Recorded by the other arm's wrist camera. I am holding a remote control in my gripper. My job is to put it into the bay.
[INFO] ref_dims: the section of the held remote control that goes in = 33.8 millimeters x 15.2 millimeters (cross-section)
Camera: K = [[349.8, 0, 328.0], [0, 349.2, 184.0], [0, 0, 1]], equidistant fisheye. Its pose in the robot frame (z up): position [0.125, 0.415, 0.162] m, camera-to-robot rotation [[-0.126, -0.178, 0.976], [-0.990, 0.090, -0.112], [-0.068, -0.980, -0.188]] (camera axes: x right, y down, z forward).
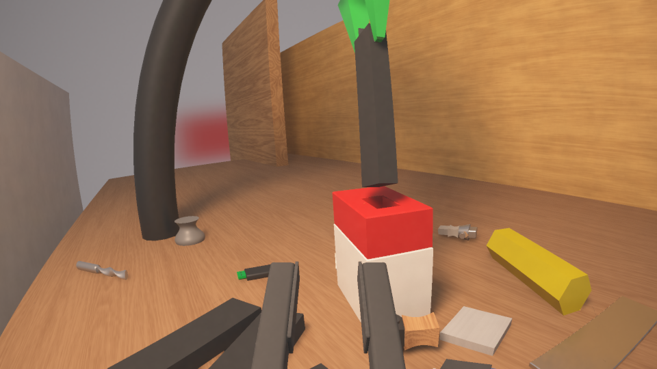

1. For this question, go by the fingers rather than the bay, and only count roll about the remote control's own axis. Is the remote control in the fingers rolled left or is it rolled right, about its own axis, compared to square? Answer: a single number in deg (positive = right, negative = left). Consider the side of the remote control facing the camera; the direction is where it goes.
3
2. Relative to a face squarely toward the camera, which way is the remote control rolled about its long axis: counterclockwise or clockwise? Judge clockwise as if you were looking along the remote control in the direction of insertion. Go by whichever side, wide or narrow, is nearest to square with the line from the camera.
Counterclockwise
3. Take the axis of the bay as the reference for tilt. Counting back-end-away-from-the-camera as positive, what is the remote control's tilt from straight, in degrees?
16 degrees
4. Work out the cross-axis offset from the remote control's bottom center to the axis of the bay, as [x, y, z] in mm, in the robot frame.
[0.5, -0.4, 0.0]
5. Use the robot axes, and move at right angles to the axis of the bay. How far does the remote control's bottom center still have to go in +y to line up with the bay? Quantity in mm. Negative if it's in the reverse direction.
-0.4
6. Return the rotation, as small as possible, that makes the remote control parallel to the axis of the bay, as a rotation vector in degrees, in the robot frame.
[-4, -15, 0]
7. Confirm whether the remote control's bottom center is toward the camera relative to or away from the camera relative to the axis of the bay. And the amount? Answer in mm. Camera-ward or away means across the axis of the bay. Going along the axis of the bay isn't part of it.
Hard to tell from this view: somewhere between 3.0 mm toward and 11.0 mm away. A closer look or another angle would help.
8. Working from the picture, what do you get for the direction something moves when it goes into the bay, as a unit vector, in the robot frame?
[0.00, 0.00, -1.00]
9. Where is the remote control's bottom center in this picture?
[379, 185]
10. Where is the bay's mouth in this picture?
[380, 201]
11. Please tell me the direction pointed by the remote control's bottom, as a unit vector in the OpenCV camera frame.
[0.03, 1.00, -0.08]
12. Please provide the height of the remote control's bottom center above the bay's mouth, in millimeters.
12.8 mm
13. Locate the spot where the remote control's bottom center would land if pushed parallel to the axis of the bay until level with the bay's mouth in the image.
[379, 201]
